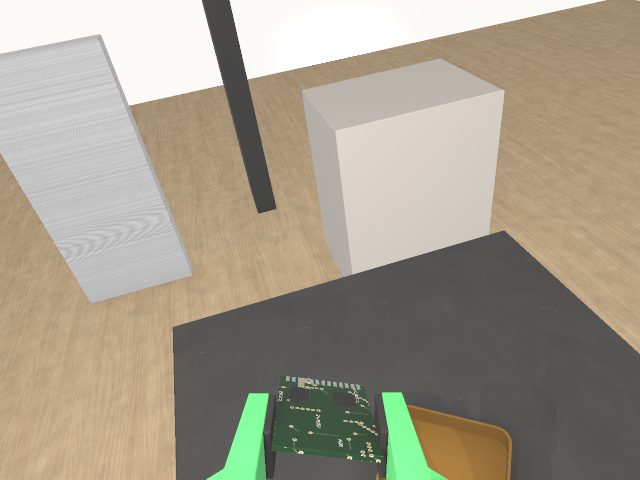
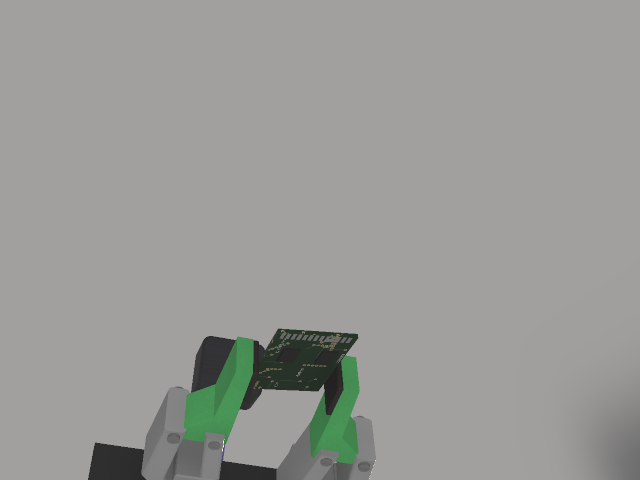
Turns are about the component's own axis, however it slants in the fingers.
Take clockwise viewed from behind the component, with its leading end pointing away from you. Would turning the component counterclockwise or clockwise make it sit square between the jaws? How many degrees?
counterclockwise, 9°
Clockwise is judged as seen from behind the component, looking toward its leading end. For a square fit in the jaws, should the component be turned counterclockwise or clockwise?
counterclockwise
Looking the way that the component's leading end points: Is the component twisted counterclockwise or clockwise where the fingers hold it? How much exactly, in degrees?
clockwise, 9°
